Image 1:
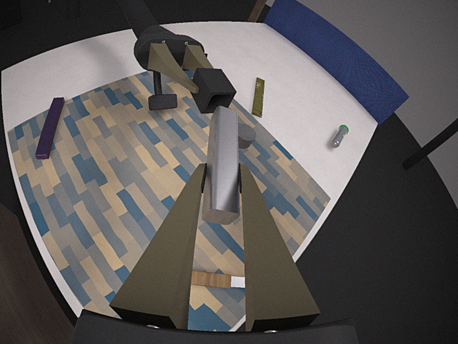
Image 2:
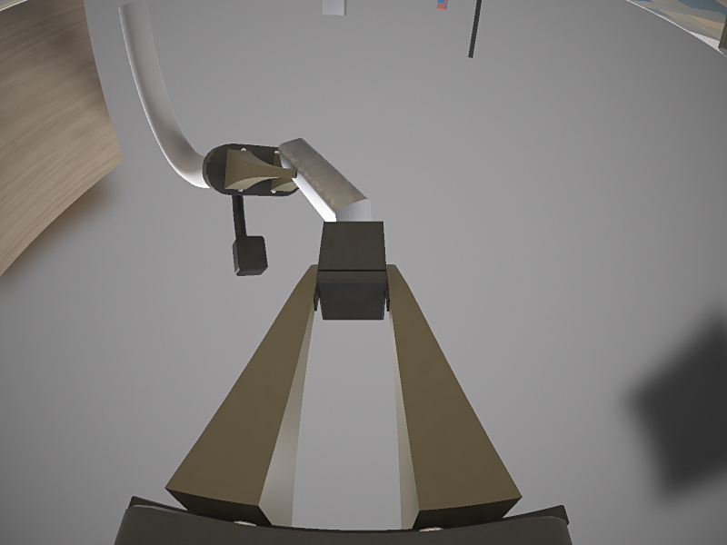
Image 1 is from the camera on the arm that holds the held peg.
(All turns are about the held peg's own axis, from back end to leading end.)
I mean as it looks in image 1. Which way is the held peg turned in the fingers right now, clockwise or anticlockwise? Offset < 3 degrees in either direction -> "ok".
Clockwise
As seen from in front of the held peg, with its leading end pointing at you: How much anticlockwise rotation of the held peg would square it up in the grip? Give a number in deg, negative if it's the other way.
-25
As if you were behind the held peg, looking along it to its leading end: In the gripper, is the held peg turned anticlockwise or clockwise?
Clockwise
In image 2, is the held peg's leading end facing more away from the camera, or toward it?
Toward
